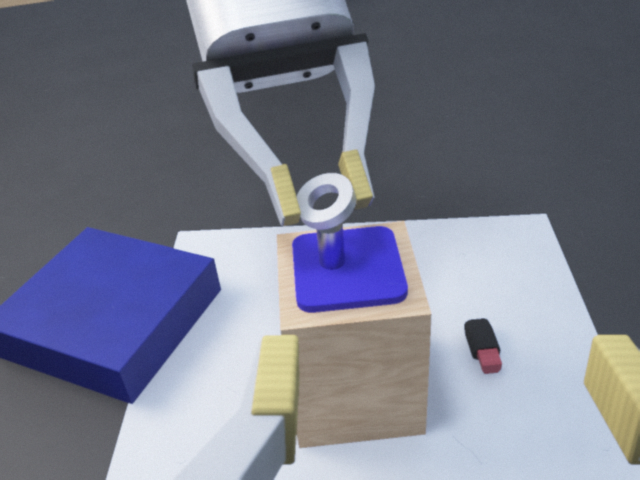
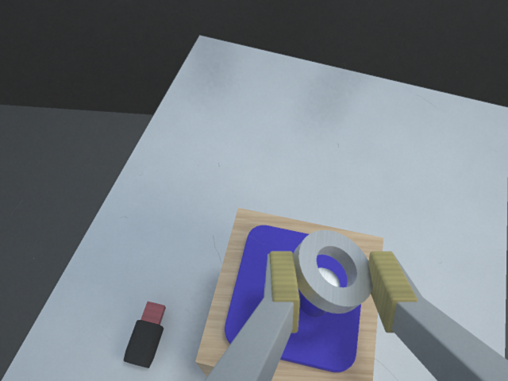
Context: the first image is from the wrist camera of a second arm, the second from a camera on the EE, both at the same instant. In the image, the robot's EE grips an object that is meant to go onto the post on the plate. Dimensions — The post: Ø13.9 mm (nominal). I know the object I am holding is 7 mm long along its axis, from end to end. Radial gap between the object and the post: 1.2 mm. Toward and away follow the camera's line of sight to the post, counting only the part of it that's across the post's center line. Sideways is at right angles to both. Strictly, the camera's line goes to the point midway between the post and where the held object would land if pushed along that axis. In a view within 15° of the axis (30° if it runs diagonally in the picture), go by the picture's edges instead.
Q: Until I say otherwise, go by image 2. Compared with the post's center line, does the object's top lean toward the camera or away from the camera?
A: away
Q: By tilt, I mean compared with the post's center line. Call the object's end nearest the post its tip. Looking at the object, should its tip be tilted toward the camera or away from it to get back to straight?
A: away
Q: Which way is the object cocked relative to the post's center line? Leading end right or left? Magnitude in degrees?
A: left, 12.9 degrees
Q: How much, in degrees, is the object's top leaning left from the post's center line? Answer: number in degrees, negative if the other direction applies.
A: -12.9
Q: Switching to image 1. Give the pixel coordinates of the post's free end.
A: x=329, y=225
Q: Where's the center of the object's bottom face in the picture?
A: x=327, y=205
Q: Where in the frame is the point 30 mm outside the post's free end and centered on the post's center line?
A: x=325, y=176
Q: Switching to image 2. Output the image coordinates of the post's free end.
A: x=322, y=284
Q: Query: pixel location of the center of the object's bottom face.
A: x=327, y=274
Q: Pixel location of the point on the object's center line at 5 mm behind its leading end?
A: x=334, y=268
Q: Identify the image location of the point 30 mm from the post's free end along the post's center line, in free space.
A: x=336, y=257
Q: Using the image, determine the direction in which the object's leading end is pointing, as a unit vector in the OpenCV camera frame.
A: [-0.35, 0.58, 0.73]
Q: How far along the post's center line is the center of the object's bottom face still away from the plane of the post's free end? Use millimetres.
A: 12.6 mm
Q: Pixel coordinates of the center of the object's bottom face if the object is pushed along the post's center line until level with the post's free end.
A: x=322, y=284
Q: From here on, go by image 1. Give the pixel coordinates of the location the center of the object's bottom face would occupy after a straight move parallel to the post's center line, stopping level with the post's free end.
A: x=329, y=225
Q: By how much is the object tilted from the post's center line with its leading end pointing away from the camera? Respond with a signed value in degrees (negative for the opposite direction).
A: +13.5
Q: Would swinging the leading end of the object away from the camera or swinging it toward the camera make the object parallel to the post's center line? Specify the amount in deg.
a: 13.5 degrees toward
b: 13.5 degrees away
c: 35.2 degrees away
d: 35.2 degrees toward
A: a
